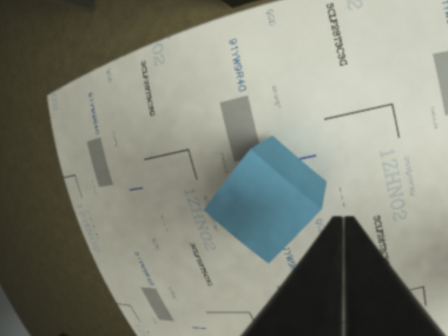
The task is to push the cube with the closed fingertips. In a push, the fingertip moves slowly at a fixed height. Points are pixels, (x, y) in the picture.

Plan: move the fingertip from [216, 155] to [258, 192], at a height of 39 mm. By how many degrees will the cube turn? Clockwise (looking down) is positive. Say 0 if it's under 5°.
0
